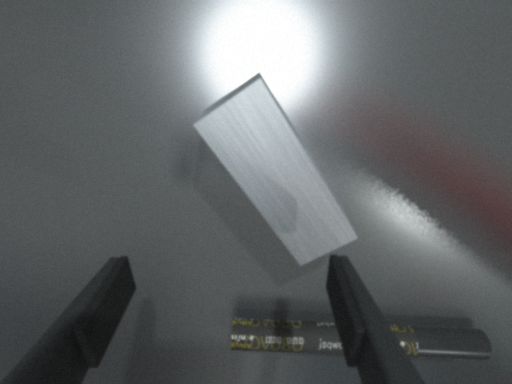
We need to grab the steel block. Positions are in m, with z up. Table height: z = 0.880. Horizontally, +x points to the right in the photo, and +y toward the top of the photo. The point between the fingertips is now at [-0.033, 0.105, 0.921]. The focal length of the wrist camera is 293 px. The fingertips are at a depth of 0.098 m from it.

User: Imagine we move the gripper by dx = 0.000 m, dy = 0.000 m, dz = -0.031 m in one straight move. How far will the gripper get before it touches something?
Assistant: About 0.019 m

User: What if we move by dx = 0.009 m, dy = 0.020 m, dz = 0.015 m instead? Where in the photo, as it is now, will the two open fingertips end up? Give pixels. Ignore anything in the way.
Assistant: [130, 253] and [385, 252]

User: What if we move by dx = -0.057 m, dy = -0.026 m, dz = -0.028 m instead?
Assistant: [43, 270] and [184, 269]

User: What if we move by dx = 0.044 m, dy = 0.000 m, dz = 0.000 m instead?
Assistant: [262, 272] and [458, 271]
